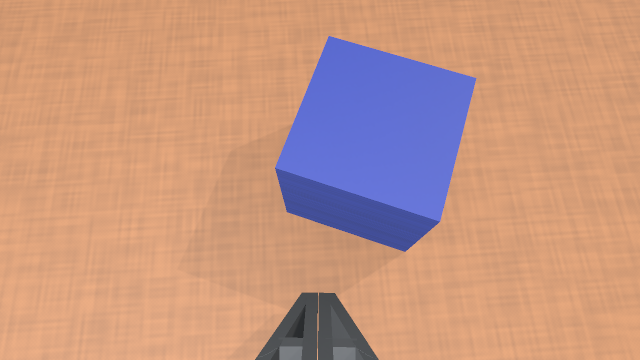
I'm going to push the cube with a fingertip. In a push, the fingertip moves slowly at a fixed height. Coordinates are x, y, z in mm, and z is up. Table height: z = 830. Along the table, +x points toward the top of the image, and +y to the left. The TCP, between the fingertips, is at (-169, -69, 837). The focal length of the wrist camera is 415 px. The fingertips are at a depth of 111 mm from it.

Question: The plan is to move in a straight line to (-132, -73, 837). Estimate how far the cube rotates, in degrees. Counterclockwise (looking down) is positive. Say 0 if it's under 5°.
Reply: -17
